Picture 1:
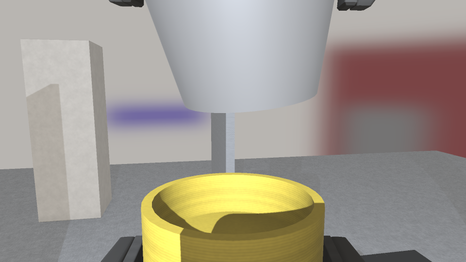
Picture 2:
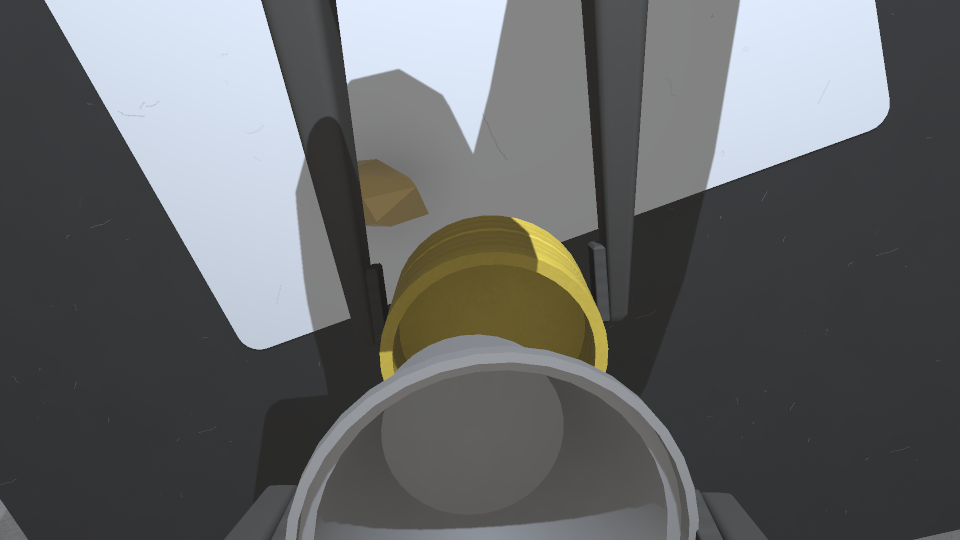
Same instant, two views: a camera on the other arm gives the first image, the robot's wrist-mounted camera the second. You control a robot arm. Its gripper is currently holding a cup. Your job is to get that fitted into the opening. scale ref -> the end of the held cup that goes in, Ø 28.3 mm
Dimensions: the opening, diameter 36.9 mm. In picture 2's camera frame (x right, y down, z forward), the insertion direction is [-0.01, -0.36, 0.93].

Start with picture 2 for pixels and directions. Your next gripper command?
Tilt the cup's back end 5.4 deg left and 9.8 deg to the far side, pivoting on its leading end. Shift the cup 4 mm right. Then push it straight in.

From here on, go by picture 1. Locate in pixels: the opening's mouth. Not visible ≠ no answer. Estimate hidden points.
(232, 196)

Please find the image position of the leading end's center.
(249, 95)

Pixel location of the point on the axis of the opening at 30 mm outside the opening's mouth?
(232, 66)

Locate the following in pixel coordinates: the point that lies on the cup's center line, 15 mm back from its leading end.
(242, 22)

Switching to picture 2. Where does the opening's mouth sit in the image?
(494, 359)

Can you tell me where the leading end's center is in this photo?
(473, 428)

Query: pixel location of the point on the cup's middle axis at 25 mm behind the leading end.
(494, 531)

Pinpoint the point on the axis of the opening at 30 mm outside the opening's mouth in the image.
(501, 467)

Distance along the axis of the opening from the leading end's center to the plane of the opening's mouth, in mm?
24 mm

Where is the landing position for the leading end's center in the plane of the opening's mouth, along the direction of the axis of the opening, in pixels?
(473, 350)

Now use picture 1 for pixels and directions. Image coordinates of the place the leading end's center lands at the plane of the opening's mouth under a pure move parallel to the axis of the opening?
(248, 200)
